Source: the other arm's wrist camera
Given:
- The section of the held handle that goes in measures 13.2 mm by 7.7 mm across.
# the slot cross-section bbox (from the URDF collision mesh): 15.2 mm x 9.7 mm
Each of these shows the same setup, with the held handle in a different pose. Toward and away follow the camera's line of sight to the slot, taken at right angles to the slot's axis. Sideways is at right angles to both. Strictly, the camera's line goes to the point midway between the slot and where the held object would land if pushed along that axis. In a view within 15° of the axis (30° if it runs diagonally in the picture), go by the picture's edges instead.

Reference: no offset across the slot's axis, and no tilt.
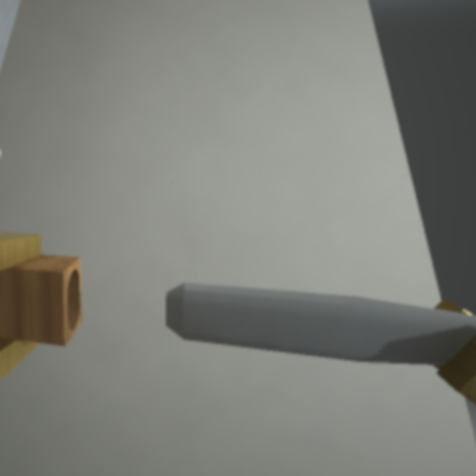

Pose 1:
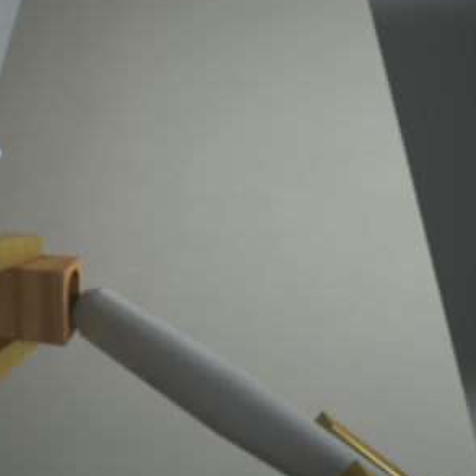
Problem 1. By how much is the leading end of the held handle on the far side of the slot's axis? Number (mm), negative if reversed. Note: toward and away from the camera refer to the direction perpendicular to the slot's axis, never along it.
+0.4
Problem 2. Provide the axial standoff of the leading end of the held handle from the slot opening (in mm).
1.7 mm

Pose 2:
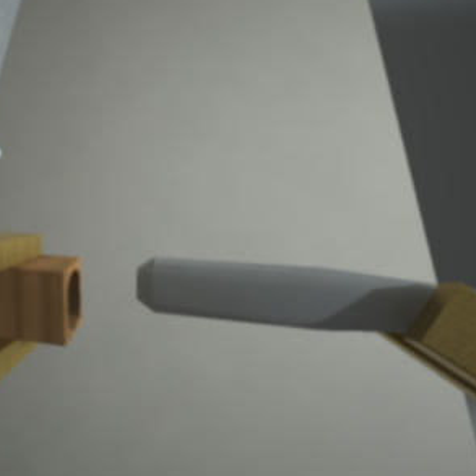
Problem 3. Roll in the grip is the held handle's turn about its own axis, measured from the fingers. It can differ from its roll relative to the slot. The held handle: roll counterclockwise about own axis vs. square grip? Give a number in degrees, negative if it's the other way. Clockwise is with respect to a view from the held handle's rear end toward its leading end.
+20.6
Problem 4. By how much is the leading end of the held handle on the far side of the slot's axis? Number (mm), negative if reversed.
-2.2
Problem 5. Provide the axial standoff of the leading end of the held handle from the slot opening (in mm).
16.2 mm

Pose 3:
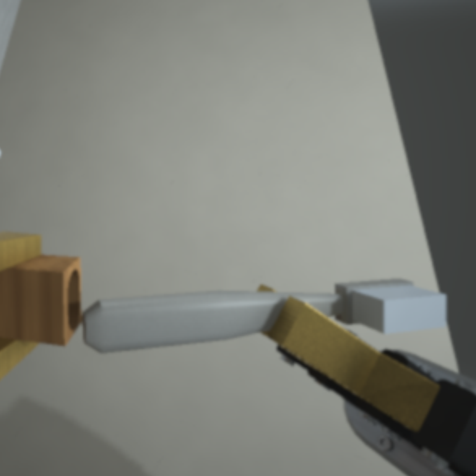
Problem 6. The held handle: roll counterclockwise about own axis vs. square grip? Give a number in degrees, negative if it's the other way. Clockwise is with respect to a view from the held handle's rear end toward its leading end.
0.0
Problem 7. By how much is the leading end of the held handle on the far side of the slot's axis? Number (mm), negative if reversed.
+2.8
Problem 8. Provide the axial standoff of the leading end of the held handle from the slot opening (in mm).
2.6 mm

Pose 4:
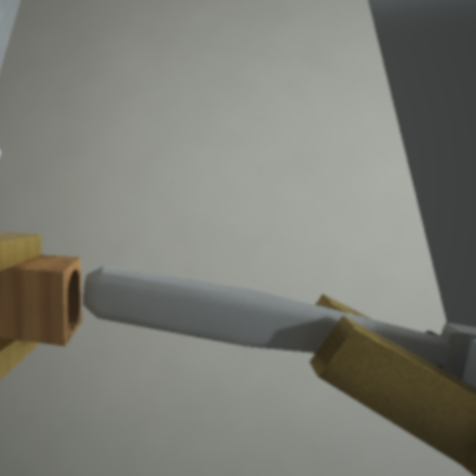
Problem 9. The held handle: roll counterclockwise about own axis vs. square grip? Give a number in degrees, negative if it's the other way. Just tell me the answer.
-0.2
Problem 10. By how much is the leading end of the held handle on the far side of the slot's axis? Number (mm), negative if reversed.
-1.2
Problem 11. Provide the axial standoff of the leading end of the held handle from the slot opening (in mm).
3.0 mm

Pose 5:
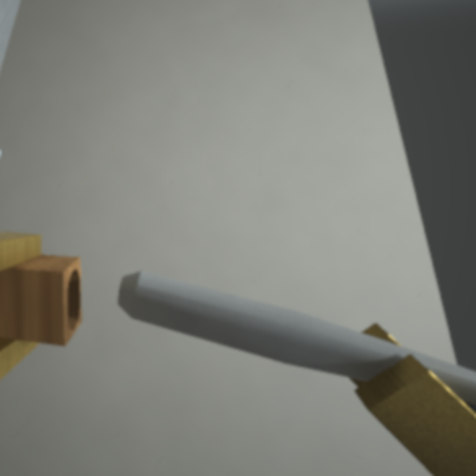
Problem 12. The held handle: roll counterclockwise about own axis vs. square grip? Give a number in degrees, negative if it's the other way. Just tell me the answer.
+25.8
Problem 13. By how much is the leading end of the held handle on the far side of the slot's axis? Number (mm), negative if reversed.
-1.2
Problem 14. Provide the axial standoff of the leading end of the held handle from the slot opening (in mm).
11.9 mm

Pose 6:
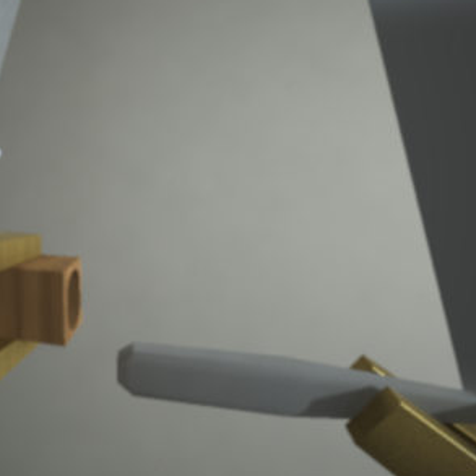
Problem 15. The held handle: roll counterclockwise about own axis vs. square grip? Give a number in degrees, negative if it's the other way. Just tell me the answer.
0.0
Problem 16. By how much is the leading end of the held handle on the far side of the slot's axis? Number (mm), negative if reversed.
+9.9
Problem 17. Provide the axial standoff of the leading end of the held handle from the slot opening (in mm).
10.8 mm
